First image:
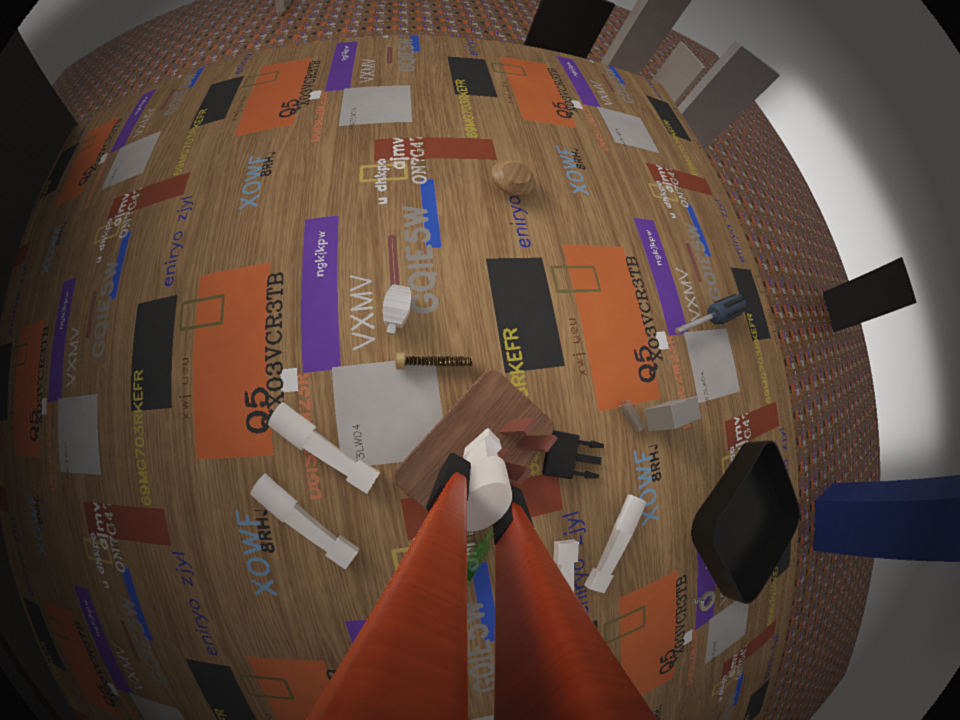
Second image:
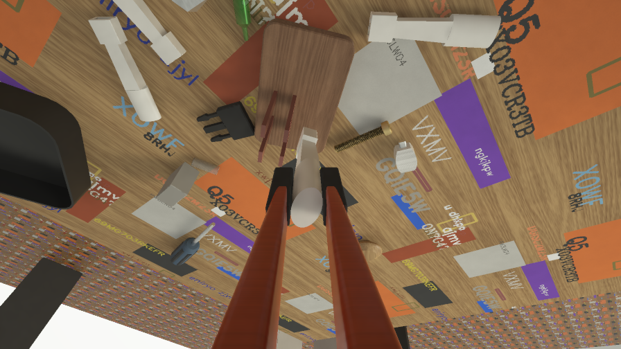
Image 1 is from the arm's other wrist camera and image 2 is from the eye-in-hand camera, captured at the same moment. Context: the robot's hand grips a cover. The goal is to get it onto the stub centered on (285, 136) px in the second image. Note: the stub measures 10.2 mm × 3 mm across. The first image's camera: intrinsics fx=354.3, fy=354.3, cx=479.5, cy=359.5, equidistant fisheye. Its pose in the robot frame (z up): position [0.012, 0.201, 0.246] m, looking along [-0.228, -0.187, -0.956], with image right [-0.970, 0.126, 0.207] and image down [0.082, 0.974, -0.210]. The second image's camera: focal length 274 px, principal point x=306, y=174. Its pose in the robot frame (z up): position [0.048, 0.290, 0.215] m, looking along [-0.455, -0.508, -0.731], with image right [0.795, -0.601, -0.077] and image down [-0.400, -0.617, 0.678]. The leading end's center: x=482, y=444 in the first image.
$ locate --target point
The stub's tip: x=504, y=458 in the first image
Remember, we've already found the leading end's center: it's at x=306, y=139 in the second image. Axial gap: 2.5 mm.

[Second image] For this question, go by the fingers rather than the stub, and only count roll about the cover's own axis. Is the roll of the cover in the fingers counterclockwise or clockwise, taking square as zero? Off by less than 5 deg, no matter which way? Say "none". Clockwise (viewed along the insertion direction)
clockwise

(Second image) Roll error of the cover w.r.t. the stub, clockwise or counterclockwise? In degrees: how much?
clockwise, 5 deg

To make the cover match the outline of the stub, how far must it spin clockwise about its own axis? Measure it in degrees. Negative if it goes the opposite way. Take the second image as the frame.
-5

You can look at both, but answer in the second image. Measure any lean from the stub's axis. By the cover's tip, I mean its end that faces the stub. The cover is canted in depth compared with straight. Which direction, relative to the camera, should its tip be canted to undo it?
Toward the camera

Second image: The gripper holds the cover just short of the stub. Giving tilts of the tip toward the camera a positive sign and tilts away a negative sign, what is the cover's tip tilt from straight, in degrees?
-17°

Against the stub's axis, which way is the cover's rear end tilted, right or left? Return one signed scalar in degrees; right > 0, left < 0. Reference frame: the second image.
+1

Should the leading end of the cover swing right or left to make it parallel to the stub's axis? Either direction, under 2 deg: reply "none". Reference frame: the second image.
none
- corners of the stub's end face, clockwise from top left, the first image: x=508, y=449, x=512, y=452, x=499, y=467, x=495, y=463
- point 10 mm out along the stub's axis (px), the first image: x=509, y=459
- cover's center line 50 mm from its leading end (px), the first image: x=482, y=474
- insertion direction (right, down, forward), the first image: [-0.21, 0.21, 0.96]
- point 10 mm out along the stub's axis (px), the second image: x=283, y=145
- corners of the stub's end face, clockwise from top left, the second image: x=284, y=129, x=288, y=130, x=286, y=142, x=282, y=141
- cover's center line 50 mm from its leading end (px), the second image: x=306, y=172
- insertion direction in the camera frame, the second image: [0.08, -0.68, 0.73]
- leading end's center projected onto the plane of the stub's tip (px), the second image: x=306, y=137
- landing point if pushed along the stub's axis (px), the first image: x=481, y=444

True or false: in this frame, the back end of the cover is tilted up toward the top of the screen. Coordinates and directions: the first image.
False

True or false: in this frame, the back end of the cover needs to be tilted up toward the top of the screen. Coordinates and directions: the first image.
True
